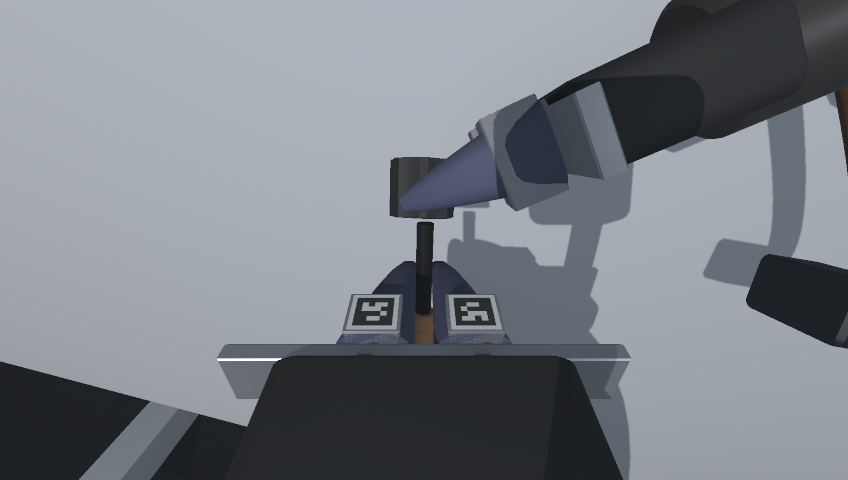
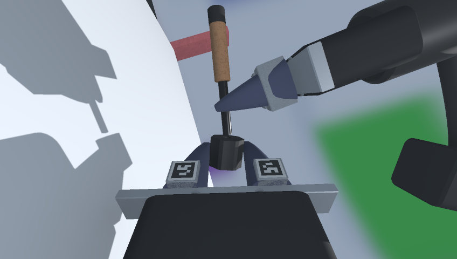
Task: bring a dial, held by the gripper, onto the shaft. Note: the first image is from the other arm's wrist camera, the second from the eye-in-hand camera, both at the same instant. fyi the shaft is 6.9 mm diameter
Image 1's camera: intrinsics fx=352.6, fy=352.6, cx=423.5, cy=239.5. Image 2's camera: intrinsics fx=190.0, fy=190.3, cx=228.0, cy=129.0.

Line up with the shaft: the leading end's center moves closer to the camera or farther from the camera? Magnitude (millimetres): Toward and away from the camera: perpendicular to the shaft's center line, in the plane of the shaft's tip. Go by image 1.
closer, 0.3 mm
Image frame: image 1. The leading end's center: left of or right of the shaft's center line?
left
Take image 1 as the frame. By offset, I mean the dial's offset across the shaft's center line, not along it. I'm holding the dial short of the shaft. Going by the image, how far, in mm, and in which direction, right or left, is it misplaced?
1.5 mm, left
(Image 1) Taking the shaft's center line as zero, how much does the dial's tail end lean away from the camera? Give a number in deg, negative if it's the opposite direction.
11
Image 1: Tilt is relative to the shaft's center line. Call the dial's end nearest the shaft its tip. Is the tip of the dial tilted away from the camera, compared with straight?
No
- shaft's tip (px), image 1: [425, 223]
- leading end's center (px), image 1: [421, 216]
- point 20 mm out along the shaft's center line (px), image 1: [426, 173]
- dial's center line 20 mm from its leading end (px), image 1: [423, 166]
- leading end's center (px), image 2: [227, 137]
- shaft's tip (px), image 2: [227, 134]
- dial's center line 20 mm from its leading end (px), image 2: [225, 162]
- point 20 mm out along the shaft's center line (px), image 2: [229, 159]
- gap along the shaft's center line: 2.6 mm
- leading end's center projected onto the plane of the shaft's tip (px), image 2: [227, 134]
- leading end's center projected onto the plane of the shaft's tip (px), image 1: [421, 223]
